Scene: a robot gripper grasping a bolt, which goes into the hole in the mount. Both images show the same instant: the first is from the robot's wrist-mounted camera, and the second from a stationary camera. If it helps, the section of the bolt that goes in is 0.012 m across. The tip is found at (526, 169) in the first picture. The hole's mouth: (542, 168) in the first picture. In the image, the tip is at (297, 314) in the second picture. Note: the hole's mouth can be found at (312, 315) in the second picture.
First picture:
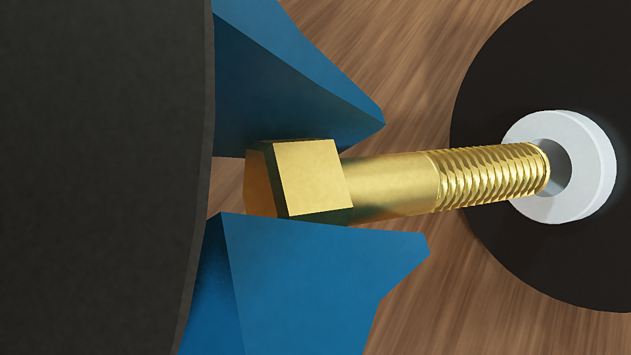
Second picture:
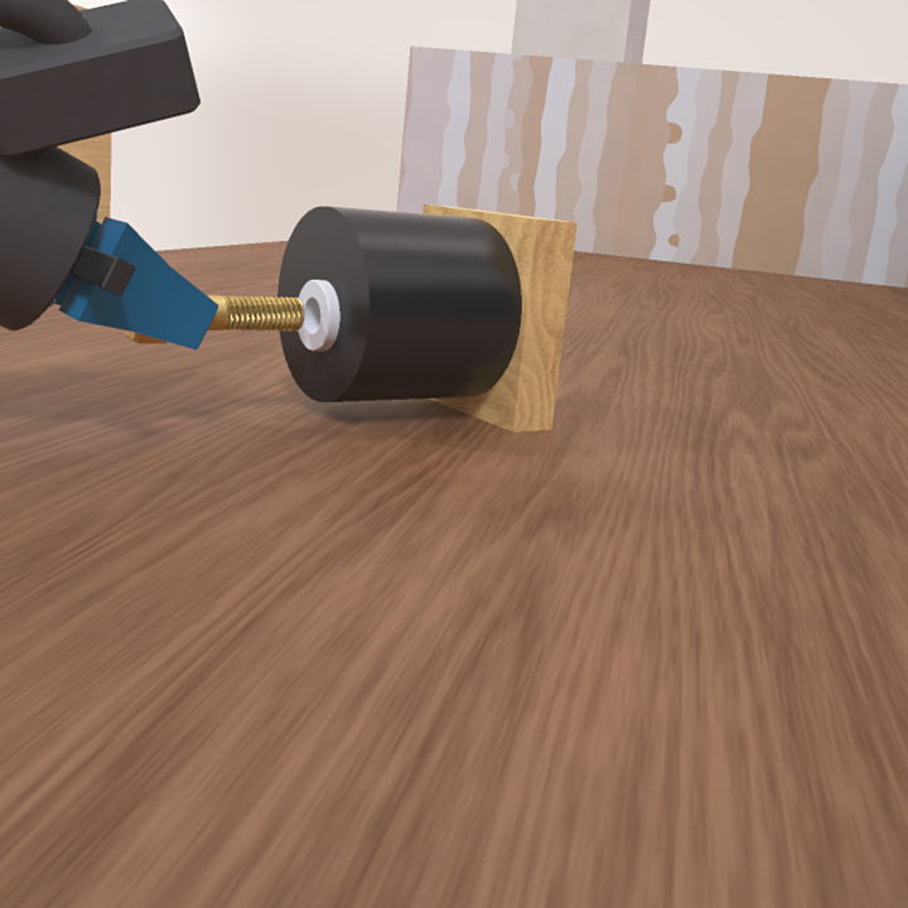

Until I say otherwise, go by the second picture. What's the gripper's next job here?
It's lined up and straight, so guide it straight in.
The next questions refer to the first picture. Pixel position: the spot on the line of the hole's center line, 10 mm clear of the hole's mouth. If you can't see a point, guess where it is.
(510, 172)
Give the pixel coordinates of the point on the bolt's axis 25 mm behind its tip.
(435, 180)
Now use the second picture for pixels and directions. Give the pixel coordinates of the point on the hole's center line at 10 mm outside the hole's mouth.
(286, 315)
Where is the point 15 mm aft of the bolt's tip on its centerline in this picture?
(258, 313)
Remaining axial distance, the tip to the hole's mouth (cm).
0.6 cm
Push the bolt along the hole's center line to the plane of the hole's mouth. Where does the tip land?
(311, 314)
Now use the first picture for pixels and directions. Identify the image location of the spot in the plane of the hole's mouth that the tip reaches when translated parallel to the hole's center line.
(543, 166)
